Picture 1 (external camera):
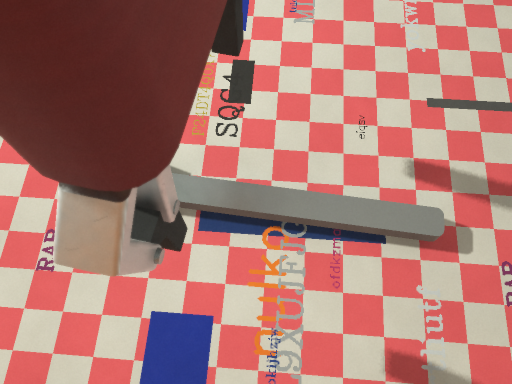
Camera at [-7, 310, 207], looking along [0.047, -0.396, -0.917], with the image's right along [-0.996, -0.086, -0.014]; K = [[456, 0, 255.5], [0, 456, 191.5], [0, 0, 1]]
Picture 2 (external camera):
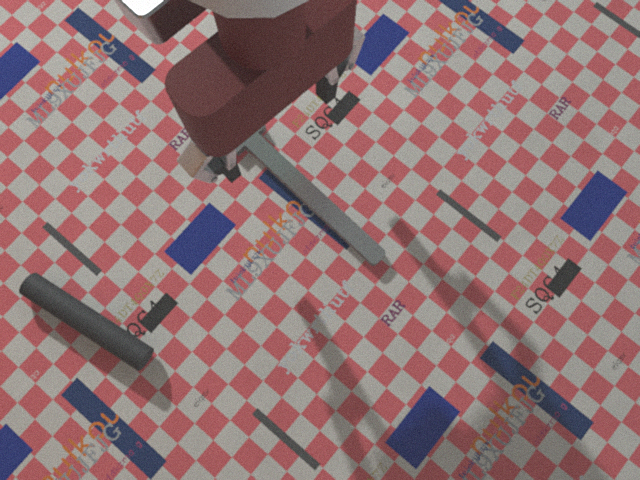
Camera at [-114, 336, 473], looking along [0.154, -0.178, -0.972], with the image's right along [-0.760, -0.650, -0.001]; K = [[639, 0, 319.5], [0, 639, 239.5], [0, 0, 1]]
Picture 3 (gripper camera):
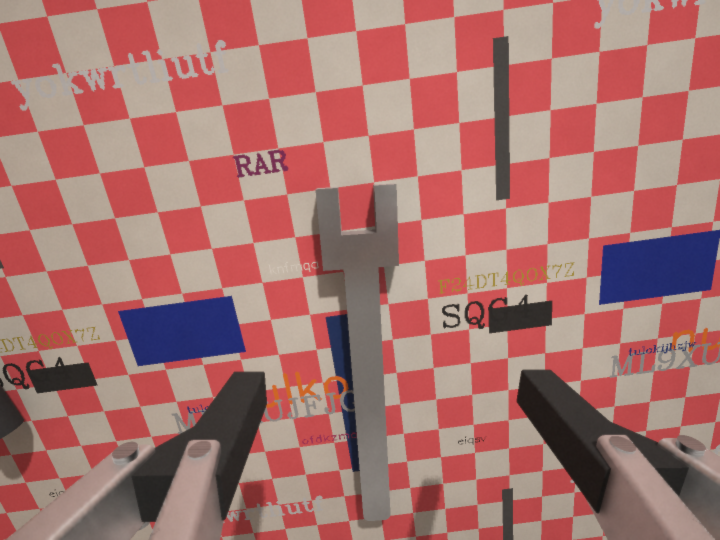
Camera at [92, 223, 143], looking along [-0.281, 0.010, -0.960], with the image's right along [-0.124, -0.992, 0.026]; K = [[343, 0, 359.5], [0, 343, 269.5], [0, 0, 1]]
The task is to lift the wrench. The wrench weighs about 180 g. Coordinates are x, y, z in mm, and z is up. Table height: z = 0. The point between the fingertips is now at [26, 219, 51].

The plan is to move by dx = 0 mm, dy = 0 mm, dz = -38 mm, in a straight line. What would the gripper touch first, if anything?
Nothing

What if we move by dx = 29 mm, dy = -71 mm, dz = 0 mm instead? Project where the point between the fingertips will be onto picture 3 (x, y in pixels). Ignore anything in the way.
[628, 271]

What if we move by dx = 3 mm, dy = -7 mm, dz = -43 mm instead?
[397, 318]

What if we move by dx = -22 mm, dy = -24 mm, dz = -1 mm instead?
[471, 434]

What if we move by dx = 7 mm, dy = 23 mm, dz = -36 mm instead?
[324, 326]

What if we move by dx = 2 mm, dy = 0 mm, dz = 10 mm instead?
[397, 402]

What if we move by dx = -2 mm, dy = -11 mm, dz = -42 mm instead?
[408, 329]

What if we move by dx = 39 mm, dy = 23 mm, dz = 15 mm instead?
[290, 298]

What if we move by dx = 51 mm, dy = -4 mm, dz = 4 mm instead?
[390, 228]
